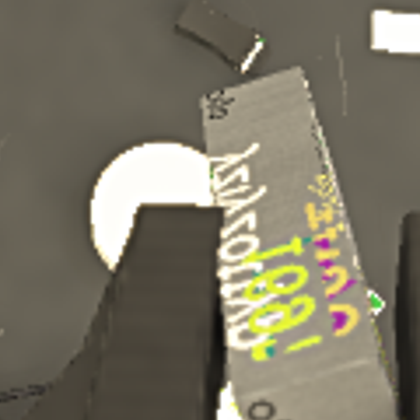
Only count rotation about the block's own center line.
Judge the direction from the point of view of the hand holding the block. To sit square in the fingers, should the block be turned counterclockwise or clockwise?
Clockwise
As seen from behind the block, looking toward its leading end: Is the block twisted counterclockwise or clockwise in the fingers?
Counterclockwise
